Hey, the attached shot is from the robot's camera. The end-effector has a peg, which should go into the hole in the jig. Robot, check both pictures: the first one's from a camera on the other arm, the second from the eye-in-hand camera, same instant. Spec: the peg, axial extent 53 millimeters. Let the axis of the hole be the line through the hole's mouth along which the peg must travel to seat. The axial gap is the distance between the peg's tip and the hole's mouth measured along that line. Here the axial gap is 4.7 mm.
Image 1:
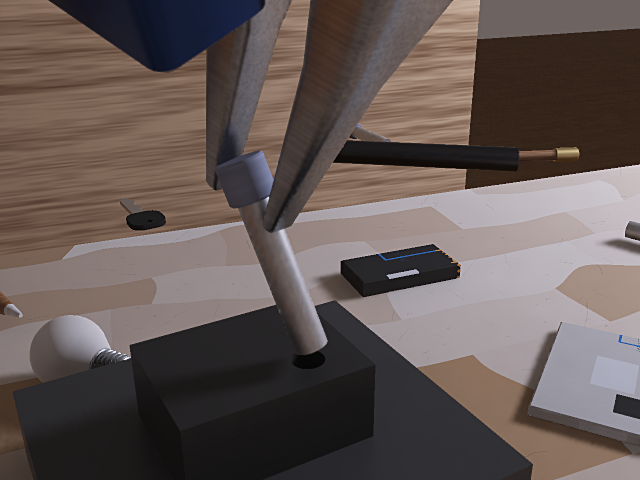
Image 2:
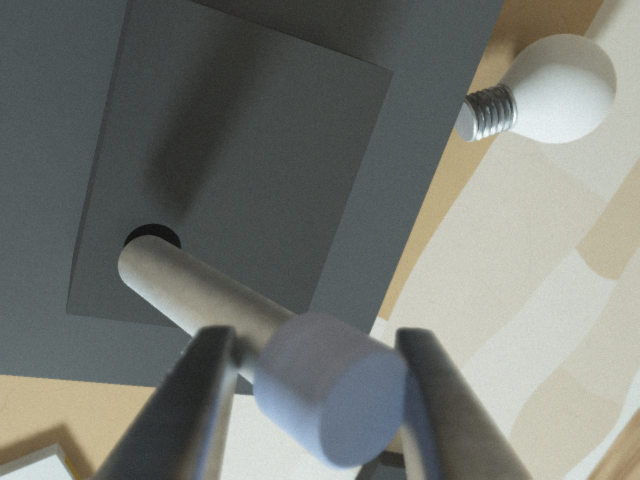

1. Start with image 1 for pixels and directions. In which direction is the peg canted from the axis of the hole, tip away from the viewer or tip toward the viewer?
Toward
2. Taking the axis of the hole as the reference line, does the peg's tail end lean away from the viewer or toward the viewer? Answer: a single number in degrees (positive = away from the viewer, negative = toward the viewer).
10
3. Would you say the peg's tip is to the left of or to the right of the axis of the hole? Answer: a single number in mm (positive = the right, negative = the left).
1.0
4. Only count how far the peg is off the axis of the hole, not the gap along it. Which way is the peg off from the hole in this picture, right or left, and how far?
Right, 1.0 mm
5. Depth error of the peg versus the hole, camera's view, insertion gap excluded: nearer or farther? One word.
nearer
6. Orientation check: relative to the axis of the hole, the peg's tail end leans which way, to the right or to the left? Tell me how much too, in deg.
19° left
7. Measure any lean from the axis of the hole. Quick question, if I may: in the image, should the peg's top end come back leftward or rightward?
It should come back 19° rightward.
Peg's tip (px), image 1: (311, 346)
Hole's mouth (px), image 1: (307, 359)
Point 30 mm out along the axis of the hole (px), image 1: (306, 259)
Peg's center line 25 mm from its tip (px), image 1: (278, 262)
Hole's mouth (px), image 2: (152, 249)
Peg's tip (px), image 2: (146, 262)
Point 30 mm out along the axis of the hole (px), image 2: (167, 348)
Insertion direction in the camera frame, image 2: [-0.30, -0.40, 0.86]
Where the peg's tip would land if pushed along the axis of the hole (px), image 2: (144, 250)
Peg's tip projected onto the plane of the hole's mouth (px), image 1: (311, 361)
